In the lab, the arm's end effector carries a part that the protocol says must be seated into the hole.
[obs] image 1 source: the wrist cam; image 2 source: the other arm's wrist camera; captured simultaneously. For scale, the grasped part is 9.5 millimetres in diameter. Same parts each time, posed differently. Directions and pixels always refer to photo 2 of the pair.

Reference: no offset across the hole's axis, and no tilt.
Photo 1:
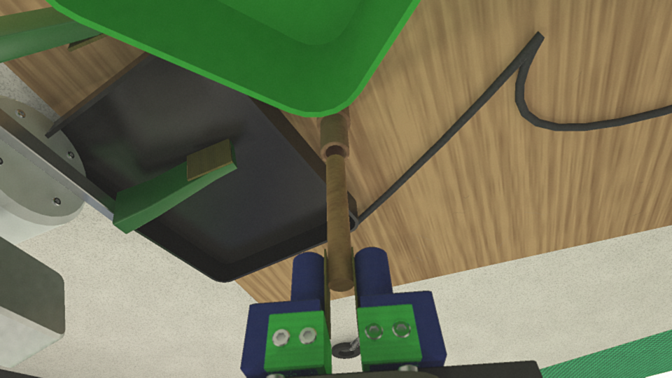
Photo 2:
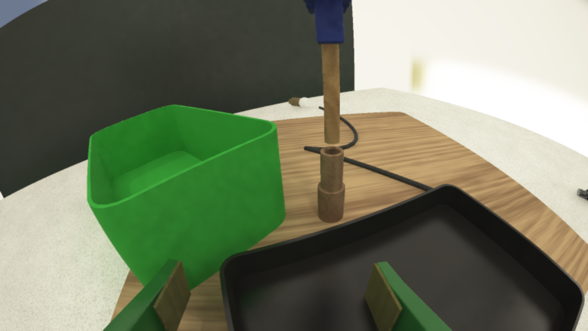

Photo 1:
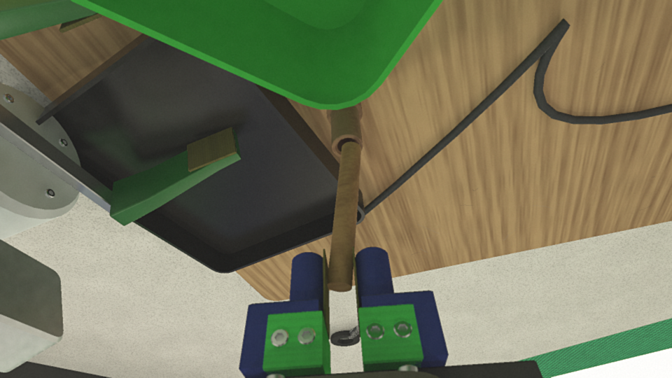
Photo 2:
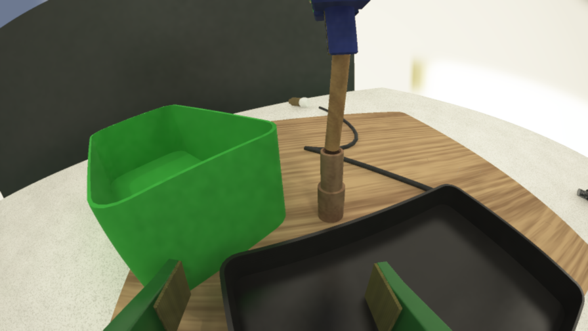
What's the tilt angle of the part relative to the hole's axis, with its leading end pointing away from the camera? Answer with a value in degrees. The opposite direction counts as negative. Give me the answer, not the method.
+7.5
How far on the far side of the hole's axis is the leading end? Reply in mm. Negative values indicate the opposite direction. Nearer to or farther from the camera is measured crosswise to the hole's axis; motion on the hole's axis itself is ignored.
+1.9
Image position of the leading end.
(331, 147)
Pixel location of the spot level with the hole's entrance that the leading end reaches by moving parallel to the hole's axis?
(331, 149)
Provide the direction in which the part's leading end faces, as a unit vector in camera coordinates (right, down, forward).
[-0.01, 0.81, 0.59]

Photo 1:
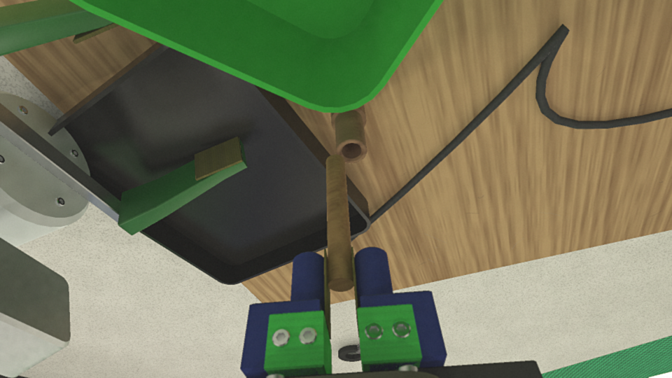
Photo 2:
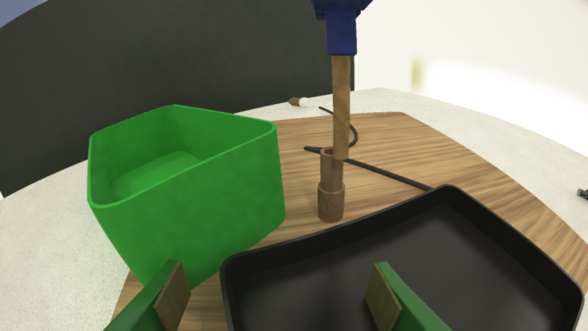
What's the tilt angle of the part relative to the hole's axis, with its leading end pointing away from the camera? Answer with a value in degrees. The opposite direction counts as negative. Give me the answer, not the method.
0.0
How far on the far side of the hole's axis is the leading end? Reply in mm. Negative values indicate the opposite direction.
-8.4
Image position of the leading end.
(340, 156)
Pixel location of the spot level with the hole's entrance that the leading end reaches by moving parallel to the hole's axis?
(340, 156)
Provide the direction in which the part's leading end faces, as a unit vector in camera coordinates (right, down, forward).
[0.07, 0.88, 0.47]

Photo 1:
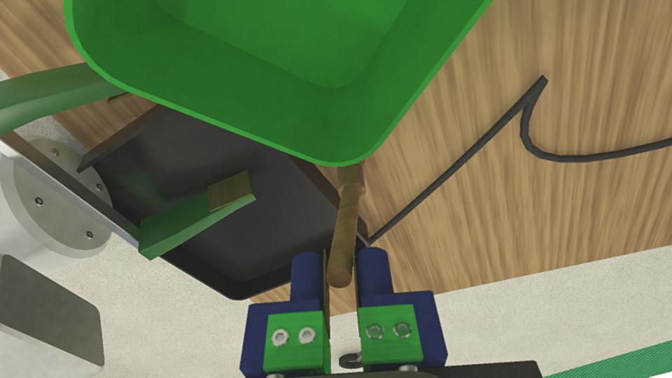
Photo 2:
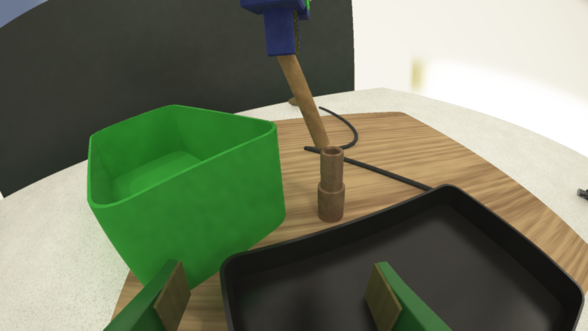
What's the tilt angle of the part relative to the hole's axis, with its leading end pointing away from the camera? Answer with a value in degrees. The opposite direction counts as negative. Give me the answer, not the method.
+6.4
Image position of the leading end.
(322, 144)
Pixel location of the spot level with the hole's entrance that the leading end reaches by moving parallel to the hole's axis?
(322, 150)
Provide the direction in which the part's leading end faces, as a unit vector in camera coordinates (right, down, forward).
[0.38, 0.78, 0.49]

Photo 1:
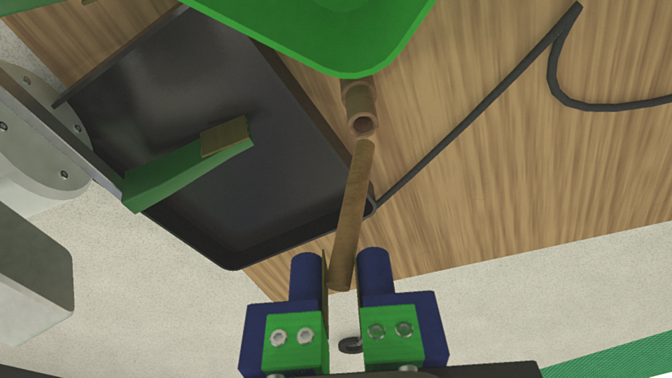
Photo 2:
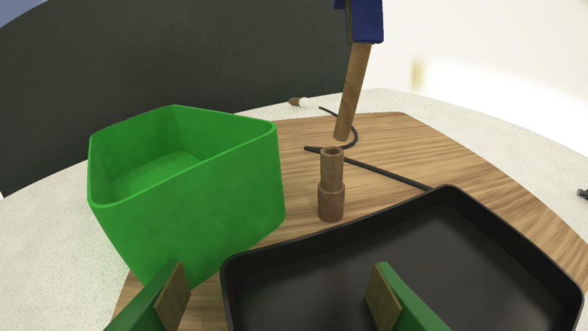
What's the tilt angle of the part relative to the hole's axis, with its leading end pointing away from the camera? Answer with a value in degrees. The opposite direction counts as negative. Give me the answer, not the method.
+13.4
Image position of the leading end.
(340, 137)
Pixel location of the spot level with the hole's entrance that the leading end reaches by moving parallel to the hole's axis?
(340, 150)
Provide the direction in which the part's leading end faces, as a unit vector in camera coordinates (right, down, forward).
[-0.09, 0.73, 0.68]

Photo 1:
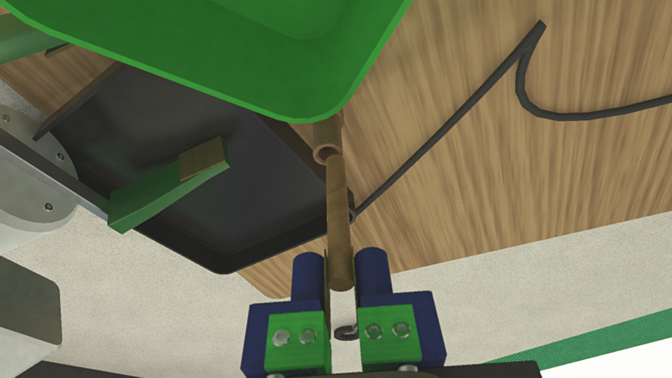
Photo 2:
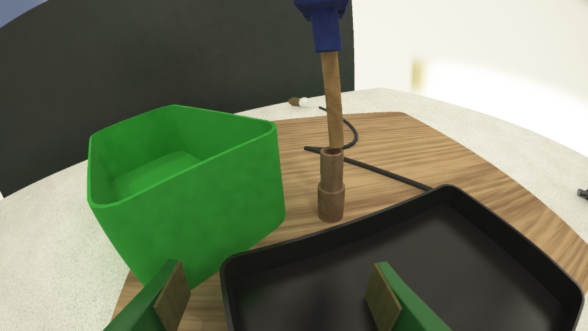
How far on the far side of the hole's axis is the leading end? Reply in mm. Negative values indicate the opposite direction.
+3.4
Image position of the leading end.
(336, 145)
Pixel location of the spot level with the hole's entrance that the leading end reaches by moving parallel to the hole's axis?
(336, 148)
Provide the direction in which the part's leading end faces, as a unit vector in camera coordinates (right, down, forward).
[0.13, 0.88, 0.46]
